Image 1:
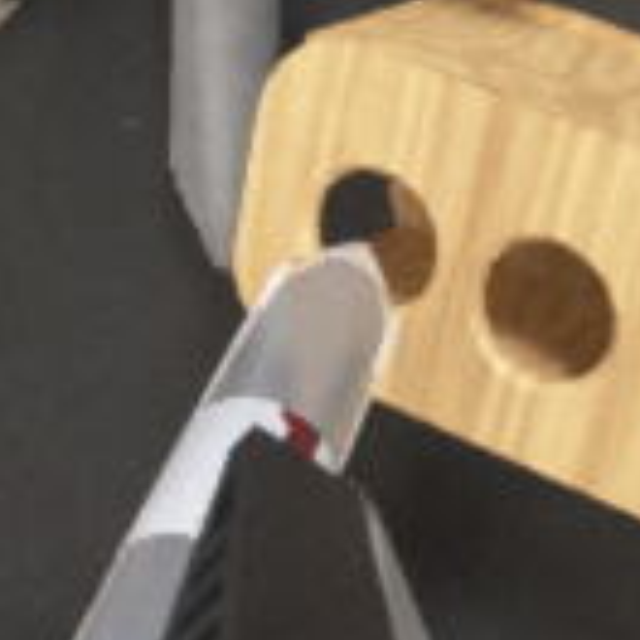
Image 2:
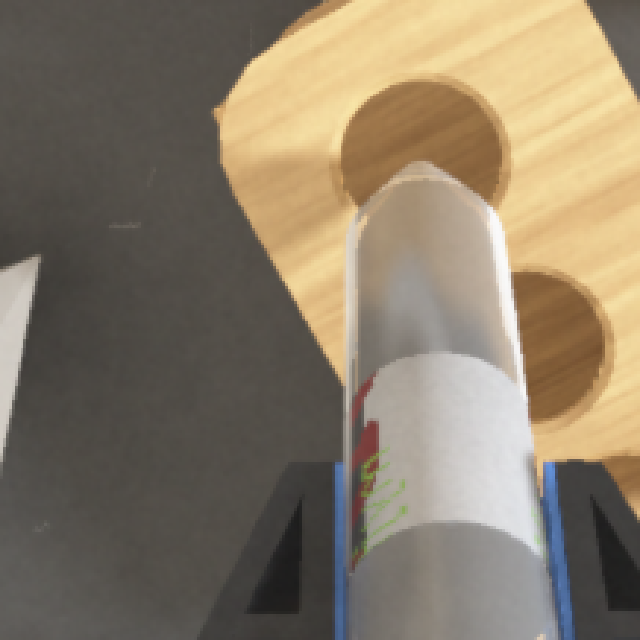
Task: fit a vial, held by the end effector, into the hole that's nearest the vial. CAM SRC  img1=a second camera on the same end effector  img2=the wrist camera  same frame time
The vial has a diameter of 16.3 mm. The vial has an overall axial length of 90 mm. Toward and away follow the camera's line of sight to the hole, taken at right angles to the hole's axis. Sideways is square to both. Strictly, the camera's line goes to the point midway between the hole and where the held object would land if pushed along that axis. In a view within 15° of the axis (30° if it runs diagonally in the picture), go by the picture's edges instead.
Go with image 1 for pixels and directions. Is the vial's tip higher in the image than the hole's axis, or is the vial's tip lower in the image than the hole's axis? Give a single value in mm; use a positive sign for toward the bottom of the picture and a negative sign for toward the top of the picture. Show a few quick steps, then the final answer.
Tip at (357, 256), hole at (368, 242)
Gap along the axis ≈ 4.0 mm
Pushed straight in, it lands at (374, 248)
Its miss has a component of 7.2 px toward the bottom of the picture
Scale that way ≈ 8.07 px/mm
Offset = 7.2 / 8.07 = 0.9 mm
=> 0.9
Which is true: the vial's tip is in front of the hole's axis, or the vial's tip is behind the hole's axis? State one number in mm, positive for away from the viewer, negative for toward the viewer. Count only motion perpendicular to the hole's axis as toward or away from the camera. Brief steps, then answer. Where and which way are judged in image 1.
Tip at (357, 256), hole at (368, 242)
Gap along the axis ≈ 4.0 mm
Pushed straight in, it lands at (374, 248)
Its miss has a component of 2.5 px toward the viewer
Scale that way ≈ 6.61 px/mm
Offset = 2.5 / 6.61 = 0.4 mm
=> -0.4
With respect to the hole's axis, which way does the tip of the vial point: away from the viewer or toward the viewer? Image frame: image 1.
away
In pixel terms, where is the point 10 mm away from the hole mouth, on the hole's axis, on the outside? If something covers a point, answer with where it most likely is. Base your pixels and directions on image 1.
(326, 265)
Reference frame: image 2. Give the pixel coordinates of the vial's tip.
(419, 177)
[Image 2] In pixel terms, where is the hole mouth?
(420, 162)
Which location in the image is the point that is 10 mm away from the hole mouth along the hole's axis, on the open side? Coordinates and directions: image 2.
(417, 177)
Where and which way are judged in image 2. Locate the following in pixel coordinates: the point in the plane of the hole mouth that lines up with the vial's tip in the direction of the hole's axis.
(421, 171)
